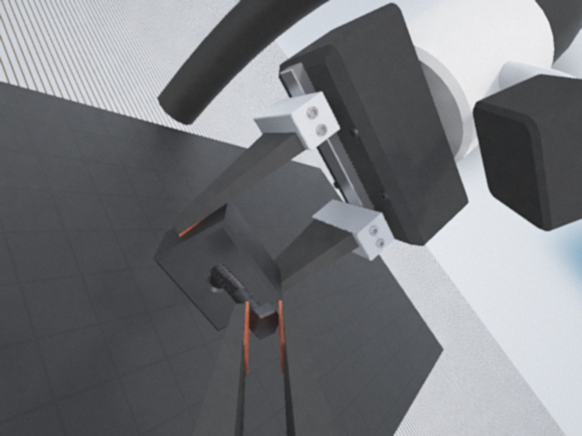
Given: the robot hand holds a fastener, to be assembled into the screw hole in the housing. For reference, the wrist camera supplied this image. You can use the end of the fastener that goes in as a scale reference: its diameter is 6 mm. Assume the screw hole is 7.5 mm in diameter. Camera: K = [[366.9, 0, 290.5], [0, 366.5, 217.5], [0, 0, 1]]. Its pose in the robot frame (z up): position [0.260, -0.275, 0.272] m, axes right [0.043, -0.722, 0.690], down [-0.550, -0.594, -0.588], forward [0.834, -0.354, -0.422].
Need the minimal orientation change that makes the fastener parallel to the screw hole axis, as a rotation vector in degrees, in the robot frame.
[-4, -21, -22]
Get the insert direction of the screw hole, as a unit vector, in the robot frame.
[0.99, 0.00, -0.17]
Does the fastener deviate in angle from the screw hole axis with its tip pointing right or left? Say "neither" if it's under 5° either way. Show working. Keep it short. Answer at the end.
Tip at x=217, y=269
30 mm back along its center line: x=258, y=314
If it were straight, that would be at x=206, y=326
The difference has a component of 49.2 px right
At about 3.3 px/mm, that's 49.2 / 3.3 = 14.9 mm
Its back end leans asin(14.9 / 30) = 30° that way, so its tip points left
Final answer: left
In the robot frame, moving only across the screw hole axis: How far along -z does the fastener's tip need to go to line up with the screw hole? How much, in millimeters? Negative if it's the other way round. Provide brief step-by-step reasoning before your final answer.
Move right ≈ 1.4 mm, along [0.08, -0.86, 0.50]
Move to the far side ≈ 12.2 mm, along [-0.14, -0.50, -0.85]
z: 1.4 × 0.5 + 12.2 × -0.85 = -9.7 mm
Final answer: 9.7
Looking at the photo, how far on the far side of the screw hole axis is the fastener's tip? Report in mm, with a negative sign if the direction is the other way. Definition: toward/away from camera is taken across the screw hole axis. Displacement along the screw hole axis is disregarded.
-12.2
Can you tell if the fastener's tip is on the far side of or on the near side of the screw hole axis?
near side
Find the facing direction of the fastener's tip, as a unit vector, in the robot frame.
[0.79, 0.37, -0.49]
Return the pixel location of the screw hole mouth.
x=218, y=283
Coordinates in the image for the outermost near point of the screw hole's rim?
x=219, y=275
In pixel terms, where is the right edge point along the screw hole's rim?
x=227, y=284
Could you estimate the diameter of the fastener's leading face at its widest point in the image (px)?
16 px
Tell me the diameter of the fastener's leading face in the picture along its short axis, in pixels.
12 px
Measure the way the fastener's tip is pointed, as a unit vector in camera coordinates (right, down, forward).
[-0.57, -0.37, 0.73]
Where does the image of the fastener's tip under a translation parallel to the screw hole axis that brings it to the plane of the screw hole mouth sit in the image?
x=219, y=257
